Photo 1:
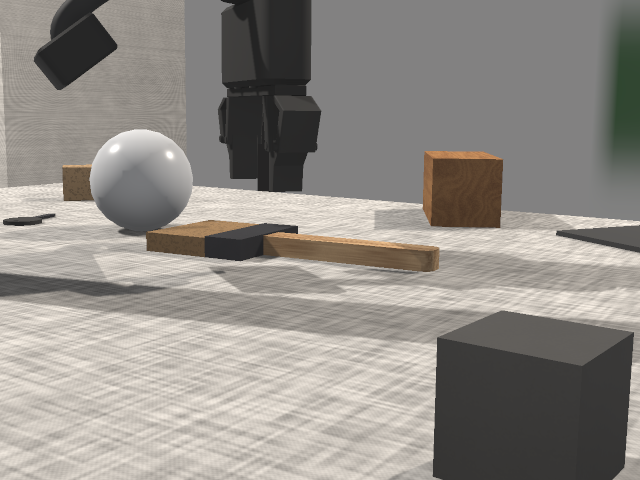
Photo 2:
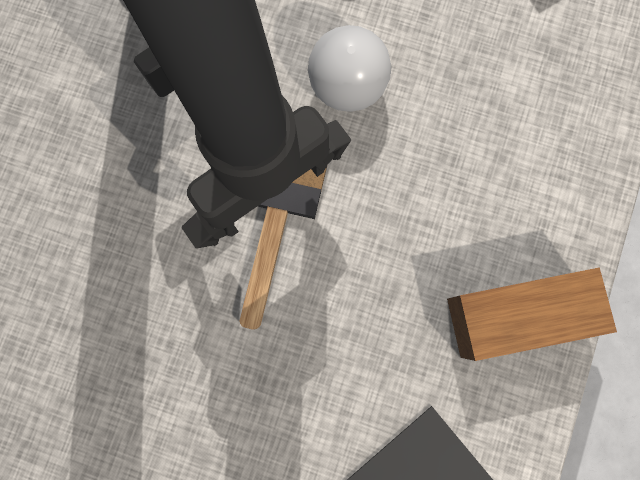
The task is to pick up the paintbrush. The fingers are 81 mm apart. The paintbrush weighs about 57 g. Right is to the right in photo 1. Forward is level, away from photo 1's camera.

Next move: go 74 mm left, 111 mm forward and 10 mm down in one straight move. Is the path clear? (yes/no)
no
